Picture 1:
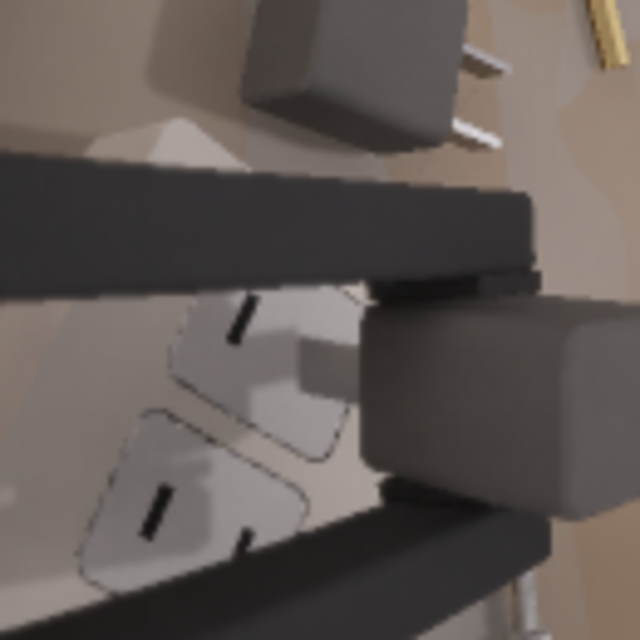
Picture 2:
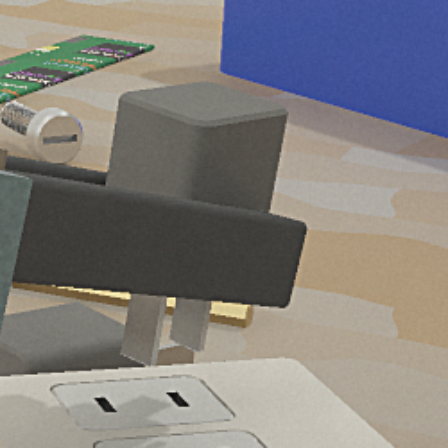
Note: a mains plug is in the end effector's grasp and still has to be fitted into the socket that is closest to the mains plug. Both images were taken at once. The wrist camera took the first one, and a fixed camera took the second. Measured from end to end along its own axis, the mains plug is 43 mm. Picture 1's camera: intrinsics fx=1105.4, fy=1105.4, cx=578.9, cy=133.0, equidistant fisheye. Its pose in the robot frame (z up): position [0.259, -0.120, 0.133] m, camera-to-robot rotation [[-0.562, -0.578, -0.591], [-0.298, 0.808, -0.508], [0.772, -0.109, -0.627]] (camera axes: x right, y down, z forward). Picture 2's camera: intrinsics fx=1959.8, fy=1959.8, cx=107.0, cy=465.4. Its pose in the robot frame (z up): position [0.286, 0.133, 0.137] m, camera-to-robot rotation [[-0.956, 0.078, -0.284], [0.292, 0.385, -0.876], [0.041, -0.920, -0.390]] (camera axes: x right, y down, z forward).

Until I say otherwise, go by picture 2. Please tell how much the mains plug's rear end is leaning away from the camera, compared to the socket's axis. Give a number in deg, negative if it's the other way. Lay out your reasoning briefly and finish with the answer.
If it were straight, the mains plug would be seen about 70° from end-on
It's seen about 70° from end-on
Its rear end leans 70 - 70 = 0°
Answer: 0
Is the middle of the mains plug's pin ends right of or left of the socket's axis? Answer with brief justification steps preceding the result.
Leading end at (162, 353), socket at (141, 402)
Gap along the axis ≈ 8.2 mm
Pushed straight in, it lands at (159, 400)
Its miss has a component of 18.0 px right
Scale that way ≈ 6.03 px/mm
Offset = 18.0 / 6.03 = 3.0 mm
Answer: right
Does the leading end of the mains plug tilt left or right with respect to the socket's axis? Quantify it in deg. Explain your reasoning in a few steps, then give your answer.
Leading end at (162, 353)
30 mm back along its center line: (192, 178)
If it were straight, that would be at (172, 175)
The difference has a component of 20.0 px right
At about 6.31 px/mm, that's 20.0 / 6.31 = 3.2 mm
Its rear end leans asin(3.2 / 30) = 6° that way, so its leading end points left
Answer: 6 deg left
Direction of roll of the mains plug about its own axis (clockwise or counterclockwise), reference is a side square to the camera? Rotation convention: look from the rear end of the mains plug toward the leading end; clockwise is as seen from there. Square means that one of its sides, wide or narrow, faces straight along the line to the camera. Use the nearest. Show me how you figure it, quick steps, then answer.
Across its leading end, its midline runs from (147, 347) to (177, 360)
Square to the camera, that would run from (143, 350) to (181, 356)
So it's rolled about 36° clockwise
Answer: clockwise
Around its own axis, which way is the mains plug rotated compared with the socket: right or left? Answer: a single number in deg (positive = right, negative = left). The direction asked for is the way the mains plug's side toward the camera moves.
33
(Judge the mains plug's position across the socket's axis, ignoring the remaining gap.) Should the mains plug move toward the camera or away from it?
toward
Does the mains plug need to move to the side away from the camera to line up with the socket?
No
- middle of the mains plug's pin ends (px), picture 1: (341, 358)
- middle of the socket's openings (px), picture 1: (280, 344)
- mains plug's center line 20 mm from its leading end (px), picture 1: (466, 381)
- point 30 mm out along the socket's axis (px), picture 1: (450, 353)
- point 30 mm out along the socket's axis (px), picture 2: (150, 226)
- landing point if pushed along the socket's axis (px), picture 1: (300, 355)
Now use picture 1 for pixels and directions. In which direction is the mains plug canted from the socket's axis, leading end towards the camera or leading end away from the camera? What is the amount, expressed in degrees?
4 deg towards
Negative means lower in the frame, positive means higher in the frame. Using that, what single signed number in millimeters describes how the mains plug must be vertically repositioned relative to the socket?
+1.1 mm
